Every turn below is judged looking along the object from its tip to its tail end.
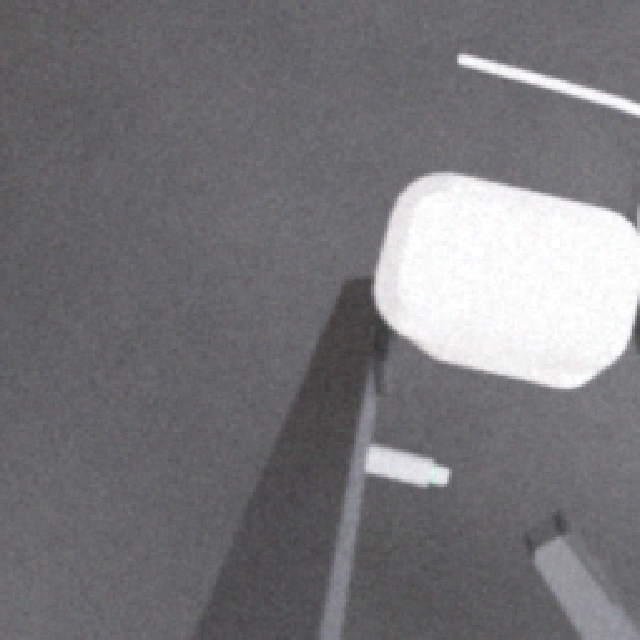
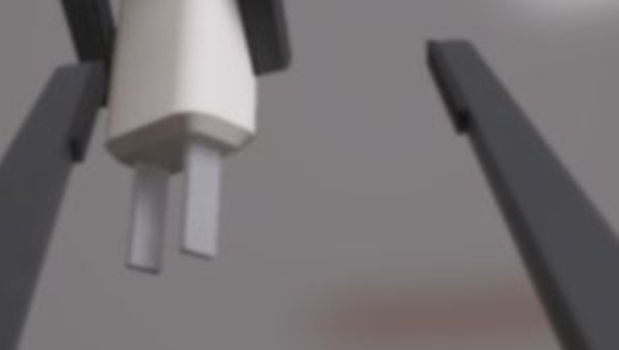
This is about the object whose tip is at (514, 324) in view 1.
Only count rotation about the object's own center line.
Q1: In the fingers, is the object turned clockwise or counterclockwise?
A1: counterclockwise
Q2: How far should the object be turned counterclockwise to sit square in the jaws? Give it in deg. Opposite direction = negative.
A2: -17
